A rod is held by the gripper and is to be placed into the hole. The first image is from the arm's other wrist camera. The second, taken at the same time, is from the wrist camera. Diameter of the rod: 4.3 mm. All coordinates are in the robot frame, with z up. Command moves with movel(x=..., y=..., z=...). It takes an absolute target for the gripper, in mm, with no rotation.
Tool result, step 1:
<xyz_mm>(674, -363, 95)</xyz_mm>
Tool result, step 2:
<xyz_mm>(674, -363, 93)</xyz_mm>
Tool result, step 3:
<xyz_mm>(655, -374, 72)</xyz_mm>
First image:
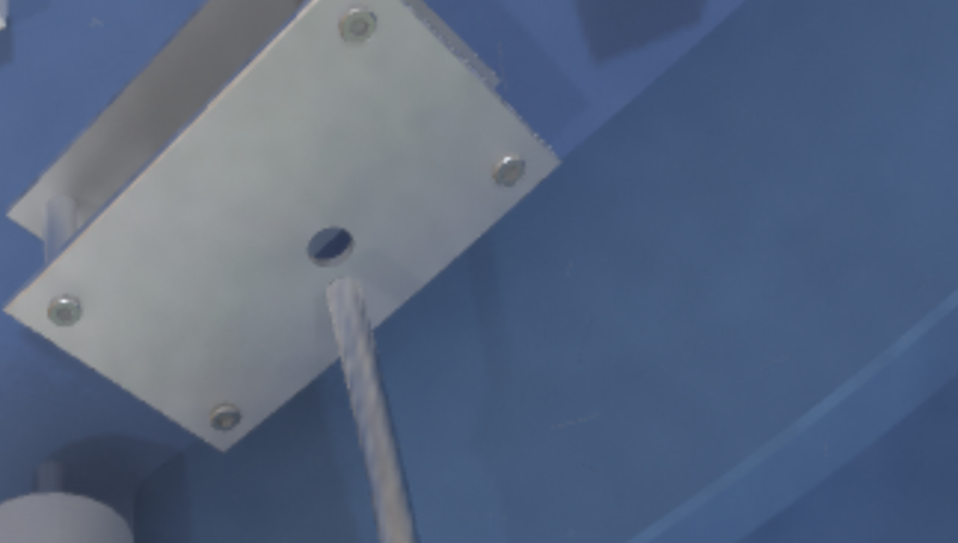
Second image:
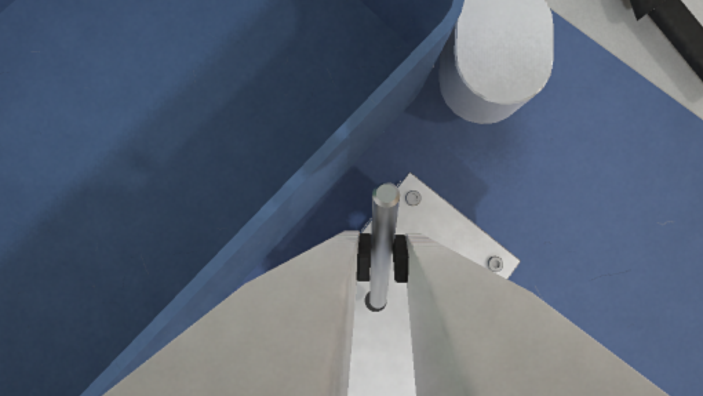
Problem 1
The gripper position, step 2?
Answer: (674, -363, 93)

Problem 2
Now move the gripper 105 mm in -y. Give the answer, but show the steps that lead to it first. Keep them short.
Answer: Now at (655, -374, 72)
Move by (0, -105, 0)
x: 655 + 0 = 655
y: -374 - 105 = -479
z: 72 + 0 = 72
So: movel(x=655, y=-479, z=72)
